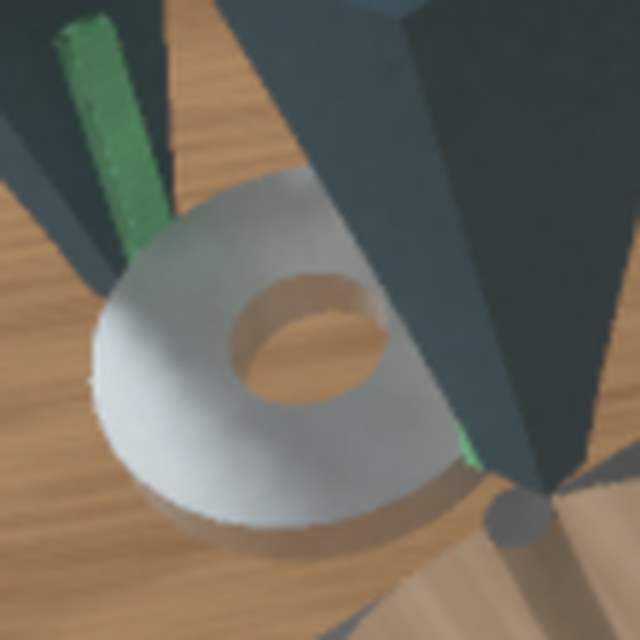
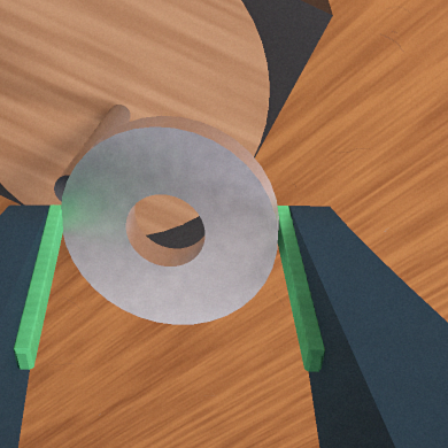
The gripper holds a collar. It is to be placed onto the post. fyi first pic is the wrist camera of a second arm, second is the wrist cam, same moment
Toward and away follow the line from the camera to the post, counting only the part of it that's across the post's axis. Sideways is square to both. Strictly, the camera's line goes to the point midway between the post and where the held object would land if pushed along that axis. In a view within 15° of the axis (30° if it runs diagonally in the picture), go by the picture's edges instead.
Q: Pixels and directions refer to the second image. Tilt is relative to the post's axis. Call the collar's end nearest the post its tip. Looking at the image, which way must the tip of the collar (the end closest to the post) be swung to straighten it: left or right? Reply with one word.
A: left
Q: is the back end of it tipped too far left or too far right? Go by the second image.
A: left
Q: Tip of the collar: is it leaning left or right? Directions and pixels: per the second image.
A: Right.
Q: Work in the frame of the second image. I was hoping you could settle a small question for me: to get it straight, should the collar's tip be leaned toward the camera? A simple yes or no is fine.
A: No
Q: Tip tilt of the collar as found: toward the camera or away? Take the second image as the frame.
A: As found, the tip is tilted 5° toward the camera.
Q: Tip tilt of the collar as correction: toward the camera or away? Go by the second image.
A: As correction, the tip should be tilted 5° away from the camera.
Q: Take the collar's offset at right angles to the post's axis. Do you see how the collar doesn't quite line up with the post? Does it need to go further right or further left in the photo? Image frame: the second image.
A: It needs to go further left.
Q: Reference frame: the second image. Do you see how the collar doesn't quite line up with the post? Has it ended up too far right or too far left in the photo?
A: It's ended up too far right.
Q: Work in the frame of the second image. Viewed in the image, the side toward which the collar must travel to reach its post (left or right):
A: Left
